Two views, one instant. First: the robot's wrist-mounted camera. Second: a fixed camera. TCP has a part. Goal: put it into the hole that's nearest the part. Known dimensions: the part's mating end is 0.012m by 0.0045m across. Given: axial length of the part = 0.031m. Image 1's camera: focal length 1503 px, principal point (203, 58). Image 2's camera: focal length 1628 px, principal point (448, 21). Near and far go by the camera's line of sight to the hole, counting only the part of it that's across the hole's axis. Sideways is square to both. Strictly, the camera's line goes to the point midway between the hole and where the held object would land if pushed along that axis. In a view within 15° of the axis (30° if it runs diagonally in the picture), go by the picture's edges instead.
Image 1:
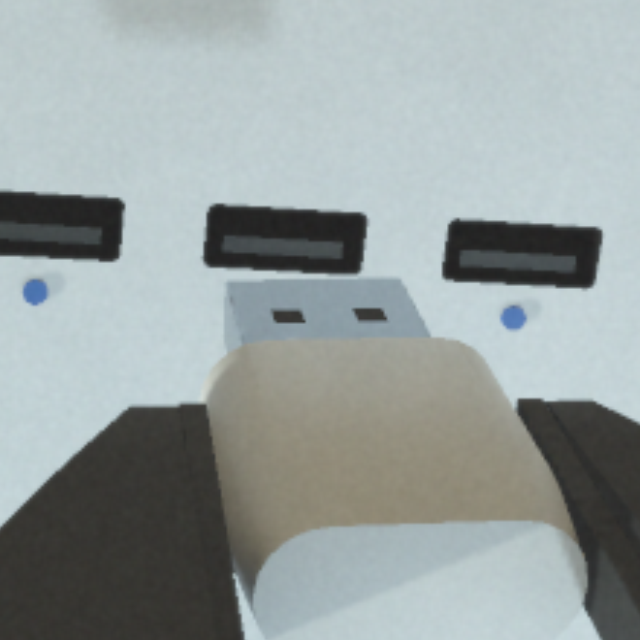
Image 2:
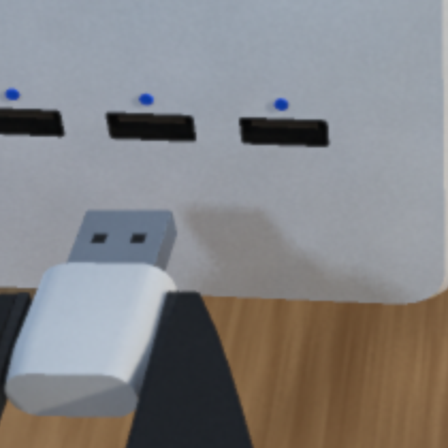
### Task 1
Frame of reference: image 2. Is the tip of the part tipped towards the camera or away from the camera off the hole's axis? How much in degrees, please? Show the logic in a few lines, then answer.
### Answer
Tip at (132, 221)
30 mm back along its center line: (73, 390)
If it were straight, that would be at (79, 398)
The difference has a component of 5.8 px towards the camera
At about 5.08 px/mm, that's 5.8 / 5.08 = 1.1 mm
Its rear end leans asin(1.1 / 30) = 2° that way, so its tip points away from the camera
Final answer: Away, 2°
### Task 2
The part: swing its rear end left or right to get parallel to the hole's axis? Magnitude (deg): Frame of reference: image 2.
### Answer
Right, 2°
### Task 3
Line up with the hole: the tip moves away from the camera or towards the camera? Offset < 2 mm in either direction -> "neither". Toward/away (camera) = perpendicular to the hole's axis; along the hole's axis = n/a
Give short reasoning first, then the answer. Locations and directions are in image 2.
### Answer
Image 2: tip at (132, 221), hole at (151, 127)
Image 1: tip at (312, 308), hole at (285, 240)
Let g be the gap along the axis, d the offset away from image 2's camera, and s the offset to the right in image 2
s ≈ 1.3 mm
In image 2 it looks 13.0 mm out along the axis: 0.7 g + 0.72 d = 13.0
In image 1 it looks 4.9 mm out along the axis: 0.38 g - 0.65 d - 0.66 s = 4.9
Solving: g = 17.3 mm, d = 1.2 mm
Final answer: neither
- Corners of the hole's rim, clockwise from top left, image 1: (208, 203), (369, 213), (361, 276), (201, 267)
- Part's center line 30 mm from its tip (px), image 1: (417, 581)
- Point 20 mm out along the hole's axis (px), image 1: (327, 346)
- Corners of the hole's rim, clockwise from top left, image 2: (104, 111), (193, 115), (197, 142), (109, 139)
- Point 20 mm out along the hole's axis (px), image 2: (120, 227)
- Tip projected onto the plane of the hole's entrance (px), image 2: (157, 135)
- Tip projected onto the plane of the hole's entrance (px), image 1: (277, 220)
